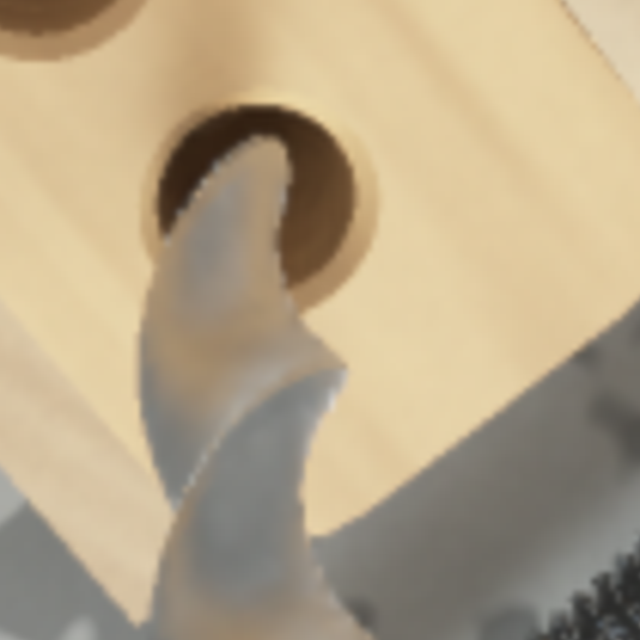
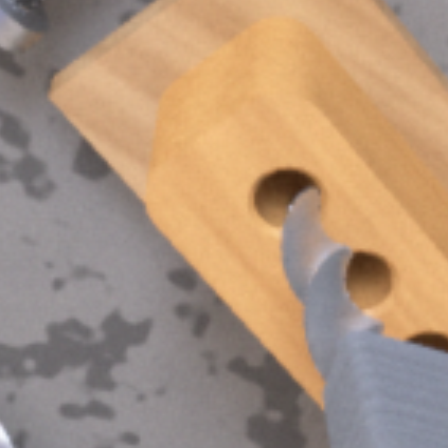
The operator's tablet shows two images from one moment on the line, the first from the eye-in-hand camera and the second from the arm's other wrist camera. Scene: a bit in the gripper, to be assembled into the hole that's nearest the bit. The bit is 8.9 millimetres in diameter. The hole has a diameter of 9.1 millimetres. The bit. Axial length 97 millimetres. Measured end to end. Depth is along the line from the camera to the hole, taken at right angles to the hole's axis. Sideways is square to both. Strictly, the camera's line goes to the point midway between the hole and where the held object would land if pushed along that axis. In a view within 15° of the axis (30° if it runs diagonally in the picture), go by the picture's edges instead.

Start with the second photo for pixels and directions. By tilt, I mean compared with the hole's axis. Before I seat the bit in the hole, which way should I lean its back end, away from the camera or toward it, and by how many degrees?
Away from the camera, by 7.1 degrees.
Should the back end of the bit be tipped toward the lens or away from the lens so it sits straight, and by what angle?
Away from the lens, 7.1°
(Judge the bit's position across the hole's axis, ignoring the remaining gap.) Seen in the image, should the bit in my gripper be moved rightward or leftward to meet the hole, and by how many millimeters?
Leftward, 1.7 mm
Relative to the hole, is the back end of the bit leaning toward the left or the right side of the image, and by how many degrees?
Toward the right side, 6.5 degrees
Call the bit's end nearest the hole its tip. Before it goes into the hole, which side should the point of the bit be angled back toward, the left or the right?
It should be angled back toward the right.
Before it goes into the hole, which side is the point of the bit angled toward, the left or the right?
It's angled toward the left.
